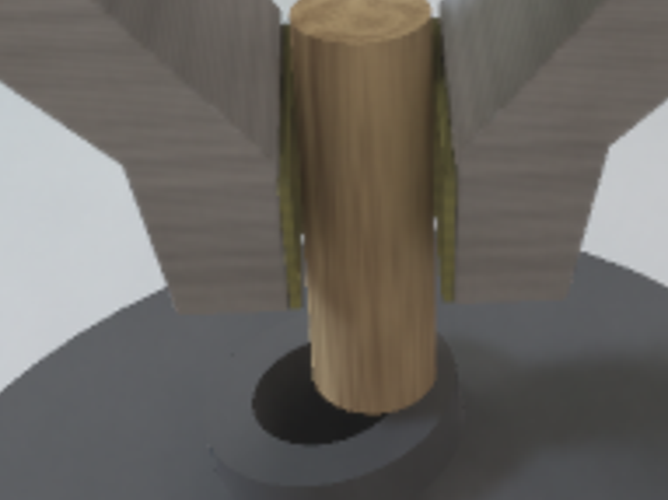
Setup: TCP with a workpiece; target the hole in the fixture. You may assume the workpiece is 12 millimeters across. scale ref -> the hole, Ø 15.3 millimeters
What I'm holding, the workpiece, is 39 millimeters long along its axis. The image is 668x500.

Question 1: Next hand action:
Swing the workpiece's top 9 deg to the left and 2 deg away from the viewer, pivoting on its lower end. Move the workpiece 4.8 mm to the left. Then push it straight in.
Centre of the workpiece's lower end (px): x=374, y=369
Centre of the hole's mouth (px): x=328, y=387
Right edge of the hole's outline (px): x=403, y=367
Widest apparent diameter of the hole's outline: 157 px
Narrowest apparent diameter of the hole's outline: 103 px
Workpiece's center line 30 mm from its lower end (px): x=363, y=100
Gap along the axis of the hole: 1.5 mm
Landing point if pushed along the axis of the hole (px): x=377, y=381
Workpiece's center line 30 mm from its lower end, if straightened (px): x=310, y=103
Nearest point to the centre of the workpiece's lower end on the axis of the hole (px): x=325, y=375
